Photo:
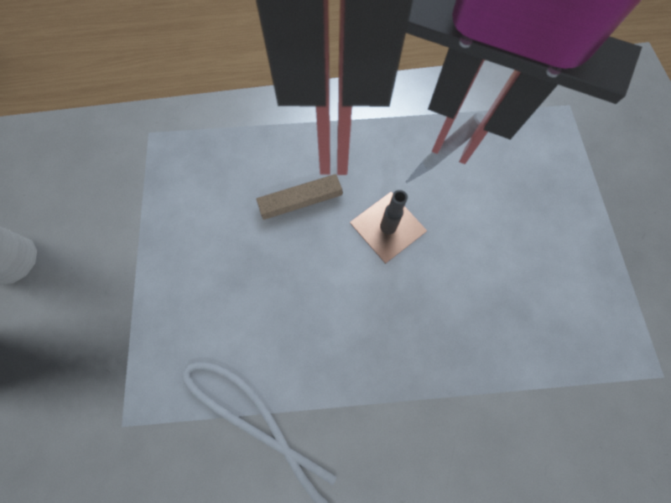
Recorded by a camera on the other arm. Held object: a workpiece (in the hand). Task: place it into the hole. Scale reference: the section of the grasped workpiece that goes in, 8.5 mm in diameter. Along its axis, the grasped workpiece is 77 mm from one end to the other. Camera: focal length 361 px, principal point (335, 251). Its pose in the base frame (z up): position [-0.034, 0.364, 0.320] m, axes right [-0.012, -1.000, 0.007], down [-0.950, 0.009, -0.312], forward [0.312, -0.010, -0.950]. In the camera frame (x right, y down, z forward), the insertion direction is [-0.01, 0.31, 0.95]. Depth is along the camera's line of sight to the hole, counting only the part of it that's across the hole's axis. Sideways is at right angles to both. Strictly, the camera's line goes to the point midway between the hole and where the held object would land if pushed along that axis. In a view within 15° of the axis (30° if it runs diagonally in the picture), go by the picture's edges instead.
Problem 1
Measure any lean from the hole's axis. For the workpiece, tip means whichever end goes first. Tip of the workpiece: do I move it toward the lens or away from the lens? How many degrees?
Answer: Away from the lens, 11°
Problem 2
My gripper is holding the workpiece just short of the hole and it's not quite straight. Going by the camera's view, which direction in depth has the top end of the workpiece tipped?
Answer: Away from the camera
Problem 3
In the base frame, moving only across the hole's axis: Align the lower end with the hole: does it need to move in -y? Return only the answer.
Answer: no
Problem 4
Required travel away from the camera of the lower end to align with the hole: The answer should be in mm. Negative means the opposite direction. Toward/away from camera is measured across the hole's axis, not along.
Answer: -7.2
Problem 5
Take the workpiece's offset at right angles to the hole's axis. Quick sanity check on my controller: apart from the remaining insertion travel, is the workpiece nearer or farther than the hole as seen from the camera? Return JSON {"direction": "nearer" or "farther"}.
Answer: {"direction": "farther"}
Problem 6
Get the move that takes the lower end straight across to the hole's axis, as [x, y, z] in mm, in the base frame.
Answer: [-6.5, 3.3, 0.0]
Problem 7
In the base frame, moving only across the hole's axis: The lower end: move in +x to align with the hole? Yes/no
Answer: no
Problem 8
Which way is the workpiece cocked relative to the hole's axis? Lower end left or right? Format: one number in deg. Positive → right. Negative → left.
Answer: -20
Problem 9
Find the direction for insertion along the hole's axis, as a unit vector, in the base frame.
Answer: [0.00, 0.00, -1.00]
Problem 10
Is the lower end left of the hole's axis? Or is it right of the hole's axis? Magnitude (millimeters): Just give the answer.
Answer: right, 0.5 mm
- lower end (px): (406, 182)
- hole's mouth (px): (400, 196)
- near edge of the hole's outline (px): (398, 201)
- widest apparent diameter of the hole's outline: 11 px
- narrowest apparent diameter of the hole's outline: 10 px
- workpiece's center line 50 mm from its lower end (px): (450, 144)
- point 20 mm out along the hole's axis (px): (404, 184)
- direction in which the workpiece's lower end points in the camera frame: [-0.40, 0.31, 0.86]
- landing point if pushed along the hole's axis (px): (403, 189)
